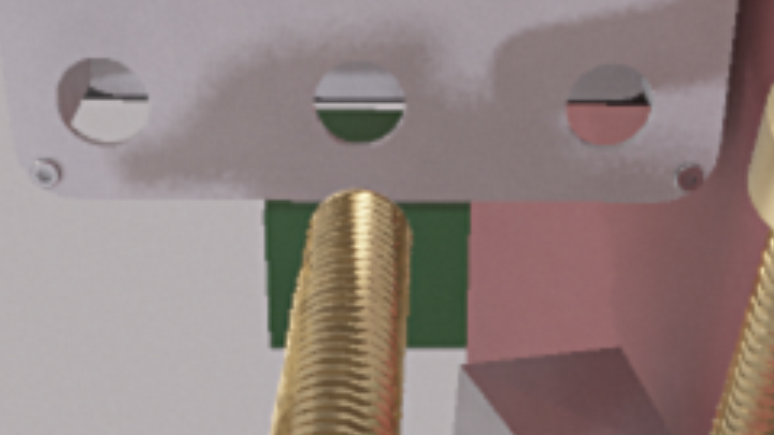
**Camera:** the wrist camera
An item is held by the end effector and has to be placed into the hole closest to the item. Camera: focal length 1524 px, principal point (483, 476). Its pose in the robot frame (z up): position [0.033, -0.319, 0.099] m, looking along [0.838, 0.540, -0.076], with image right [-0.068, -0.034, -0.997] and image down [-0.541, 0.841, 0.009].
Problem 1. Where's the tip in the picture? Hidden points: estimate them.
(359, 234)

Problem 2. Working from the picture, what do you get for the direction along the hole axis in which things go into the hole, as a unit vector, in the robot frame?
[1.00, 0.00, 0.00]

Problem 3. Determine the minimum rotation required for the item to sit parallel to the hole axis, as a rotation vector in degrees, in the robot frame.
[0, -3, 1]

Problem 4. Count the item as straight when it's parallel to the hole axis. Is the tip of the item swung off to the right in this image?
Yes.

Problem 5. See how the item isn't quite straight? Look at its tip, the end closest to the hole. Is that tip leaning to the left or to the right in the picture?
Right

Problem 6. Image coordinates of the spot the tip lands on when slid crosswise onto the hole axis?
(359, 234)

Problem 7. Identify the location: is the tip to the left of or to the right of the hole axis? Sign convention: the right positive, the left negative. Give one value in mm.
0

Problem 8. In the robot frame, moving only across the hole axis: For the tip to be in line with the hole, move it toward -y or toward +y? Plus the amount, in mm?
0 mm

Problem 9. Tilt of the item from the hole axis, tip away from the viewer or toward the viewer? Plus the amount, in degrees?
toward, 1 degree

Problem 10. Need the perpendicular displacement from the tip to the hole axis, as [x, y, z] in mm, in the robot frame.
[0.0, 0.0, 0.0]

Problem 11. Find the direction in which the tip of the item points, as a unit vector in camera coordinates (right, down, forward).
[-0.02, -0.55, 0.84]

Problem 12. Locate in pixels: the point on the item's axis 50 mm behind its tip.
(340, 398)

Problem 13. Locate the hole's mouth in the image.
(359, 105)
